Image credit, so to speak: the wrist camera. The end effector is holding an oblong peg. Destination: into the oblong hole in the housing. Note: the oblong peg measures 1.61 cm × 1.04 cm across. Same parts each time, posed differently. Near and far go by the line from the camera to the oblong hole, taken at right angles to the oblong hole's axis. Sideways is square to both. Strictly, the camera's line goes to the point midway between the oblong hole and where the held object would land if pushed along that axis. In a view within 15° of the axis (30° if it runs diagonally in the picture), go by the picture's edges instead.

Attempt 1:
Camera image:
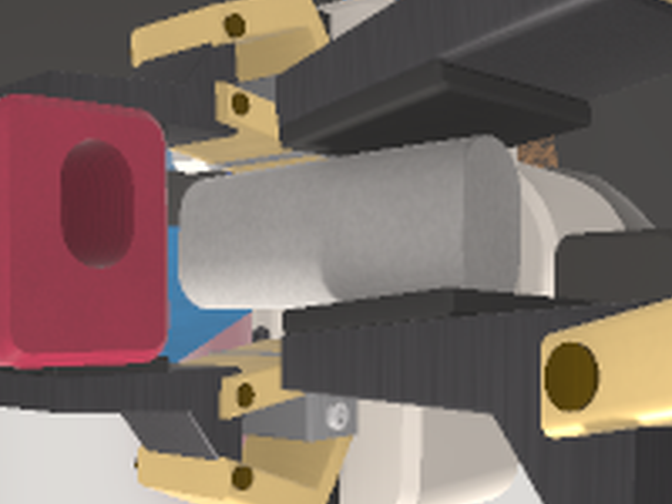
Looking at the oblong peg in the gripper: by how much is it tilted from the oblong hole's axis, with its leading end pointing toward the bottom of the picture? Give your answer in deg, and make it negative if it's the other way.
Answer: 0
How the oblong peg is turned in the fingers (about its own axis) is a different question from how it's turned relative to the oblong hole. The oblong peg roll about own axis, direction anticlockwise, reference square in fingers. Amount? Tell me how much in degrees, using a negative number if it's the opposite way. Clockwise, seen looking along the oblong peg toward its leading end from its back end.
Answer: -2
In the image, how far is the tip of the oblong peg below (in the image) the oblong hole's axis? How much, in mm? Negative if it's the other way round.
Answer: 7.2
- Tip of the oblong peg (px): [211, 243]
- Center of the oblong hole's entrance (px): [98, 203]
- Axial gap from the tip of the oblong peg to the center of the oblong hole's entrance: 22.9 mm

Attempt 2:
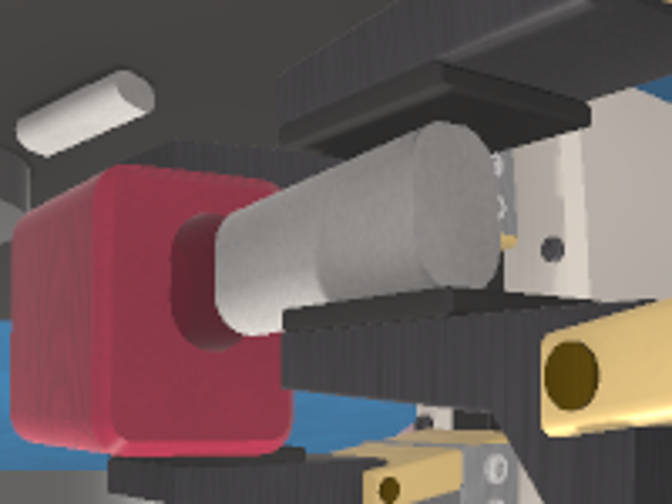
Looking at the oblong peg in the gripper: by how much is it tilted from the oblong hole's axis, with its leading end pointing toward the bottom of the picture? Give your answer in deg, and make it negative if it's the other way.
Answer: 3
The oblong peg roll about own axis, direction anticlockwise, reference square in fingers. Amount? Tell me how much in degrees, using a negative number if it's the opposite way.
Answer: -2
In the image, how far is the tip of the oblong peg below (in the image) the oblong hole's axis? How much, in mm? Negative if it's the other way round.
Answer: -0.2
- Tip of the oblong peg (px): [251, 271]
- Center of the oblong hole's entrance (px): [213, 281]
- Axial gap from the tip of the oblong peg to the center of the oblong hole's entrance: 7.0 mm

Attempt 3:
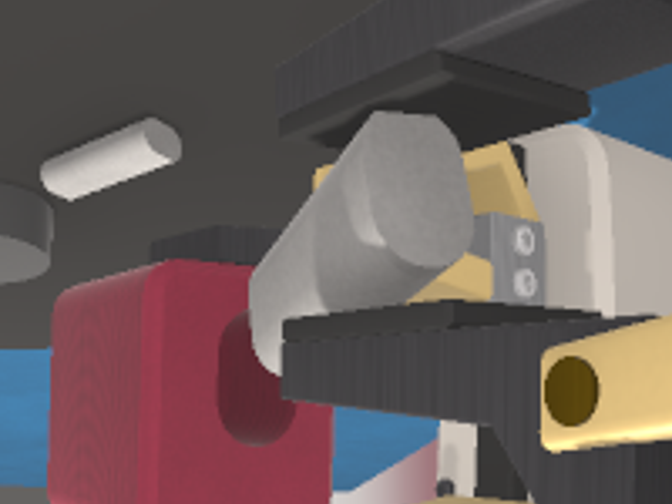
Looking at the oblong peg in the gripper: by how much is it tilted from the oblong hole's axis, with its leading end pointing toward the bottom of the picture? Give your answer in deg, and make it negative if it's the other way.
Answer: 14
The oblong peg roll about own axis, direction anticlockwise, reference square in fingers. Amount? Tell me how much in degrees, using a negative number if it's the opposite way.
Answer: 2
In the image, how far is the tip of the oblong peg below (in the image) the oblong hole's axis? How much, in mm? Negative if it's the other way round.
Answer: -7.5
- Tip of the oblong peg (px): [289, 316]
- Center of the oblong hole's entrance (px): [258, 377]
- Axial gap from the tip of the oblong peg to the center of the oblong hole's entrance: 7.2 mm

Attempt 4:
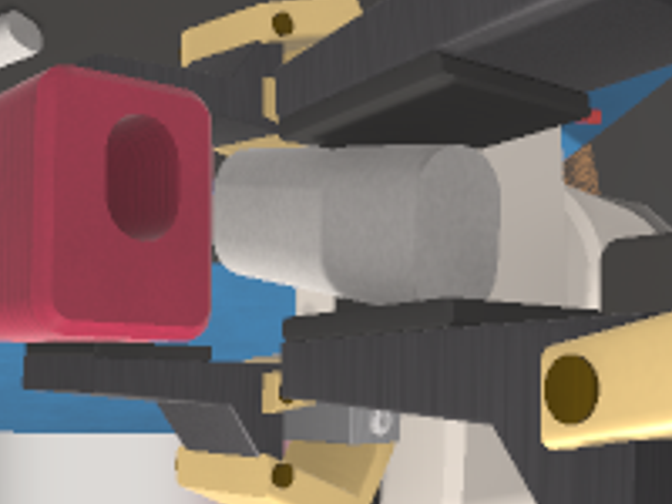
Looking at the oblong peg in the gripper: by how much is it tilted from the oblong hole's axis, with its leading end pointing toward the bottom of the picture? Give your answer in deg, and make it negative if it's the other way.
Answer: -7
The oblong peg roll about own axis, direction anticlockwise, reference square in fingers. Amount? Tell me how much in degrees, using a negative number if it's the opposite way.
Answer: 3
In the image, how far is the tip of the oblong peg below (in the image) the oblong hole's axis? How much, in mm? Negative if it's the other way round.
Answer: 7.8
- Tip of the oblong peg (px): [250, 212]
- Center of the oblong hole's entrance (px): [143, 176]
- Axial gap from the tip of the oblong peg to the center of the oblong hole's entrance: 19.6 mm

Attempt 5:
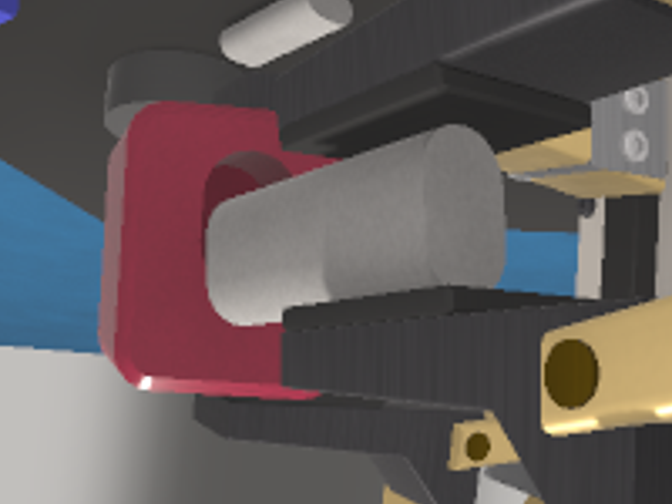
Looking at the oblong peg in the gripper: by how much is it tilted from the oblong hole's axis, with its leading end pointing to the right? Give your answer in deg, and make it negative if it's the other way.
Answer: -19
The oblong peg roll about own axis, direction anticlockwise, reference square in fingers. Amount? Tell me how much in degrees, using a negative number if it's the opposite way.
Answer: 0
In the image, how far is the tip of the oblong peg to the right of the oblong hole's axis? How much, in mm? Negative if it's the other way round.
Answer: -1.6
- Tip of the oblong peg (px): [242, 261]
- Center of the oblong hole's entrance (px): [250, 221]
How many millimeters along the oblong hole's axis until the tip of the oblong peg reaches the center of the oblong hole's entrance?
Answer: Can't tell exactly when looking along the axis: probably 0 to 6 mm. A look from the side would settle it.

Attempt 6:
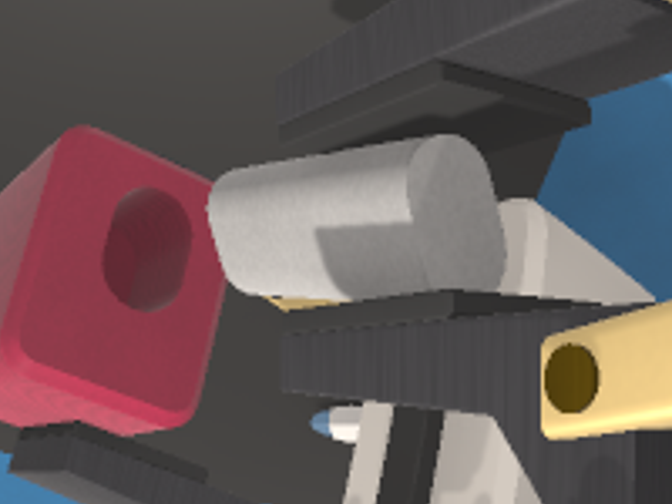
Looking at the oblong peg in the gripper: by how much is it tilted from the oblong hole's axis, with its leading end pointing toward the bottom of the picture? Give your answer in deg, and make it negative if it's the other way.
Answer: -10
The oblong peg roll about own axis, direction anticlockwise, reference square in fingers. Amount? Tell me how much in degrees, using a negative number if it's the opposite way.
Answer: 21
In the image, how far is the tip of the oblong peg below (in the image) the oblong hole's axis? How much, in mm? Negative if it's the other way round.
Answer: 4.1
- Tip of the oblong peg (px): [250, 231]
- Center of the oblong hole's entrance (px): [148, 248]
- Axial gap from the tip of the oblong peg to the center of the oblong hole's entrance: 17.2 mm

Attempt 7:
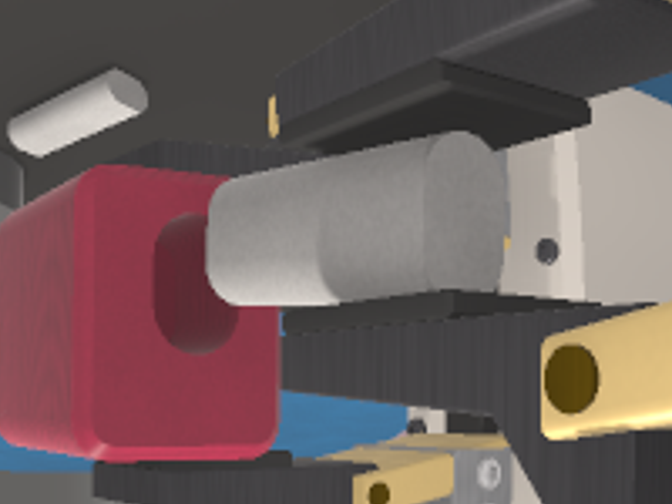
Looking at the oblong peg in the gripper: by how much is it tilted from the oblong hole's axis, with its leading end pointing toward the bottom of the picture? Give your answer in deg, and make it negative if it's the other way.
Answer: -4
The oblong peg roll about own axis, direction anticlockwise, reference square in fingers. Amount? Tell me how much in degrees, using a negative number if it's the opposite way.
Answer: 0
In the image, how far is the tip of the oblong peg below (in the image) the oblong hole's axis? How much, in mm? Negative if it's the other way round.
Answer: -3.8
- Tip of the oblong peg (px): [243, 241]
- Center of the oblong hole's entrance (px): [197, 283]
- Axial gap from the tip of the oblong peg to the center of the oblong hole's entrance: 6.0 mm

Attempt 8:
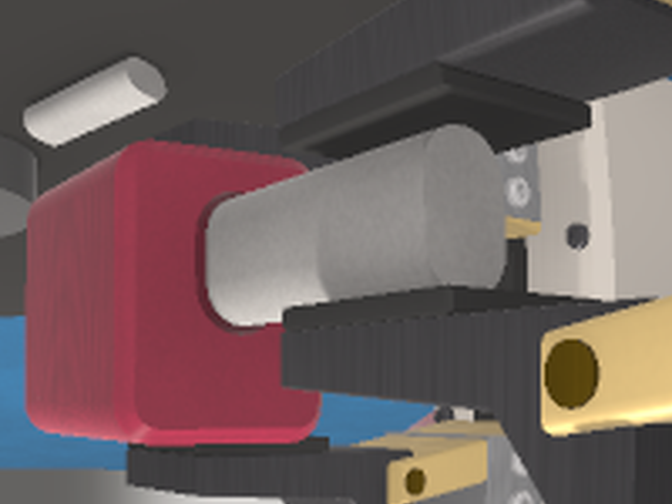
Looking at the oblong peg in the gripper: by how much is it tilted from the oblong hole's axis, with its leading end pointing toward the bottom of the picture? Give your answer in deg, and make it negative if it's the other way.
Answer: 0
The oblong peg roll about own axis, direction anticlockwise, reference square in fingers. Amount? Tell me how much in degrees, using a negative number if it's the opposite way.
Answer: 0
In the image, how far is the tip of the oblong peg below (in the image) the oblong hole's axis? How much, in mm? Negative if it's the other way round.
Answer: 0.0
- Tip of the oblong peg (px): [242, 261]
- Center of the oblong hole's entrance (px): [239, 262]
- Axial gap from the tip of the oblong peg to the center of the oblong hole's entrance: 0.8 mm
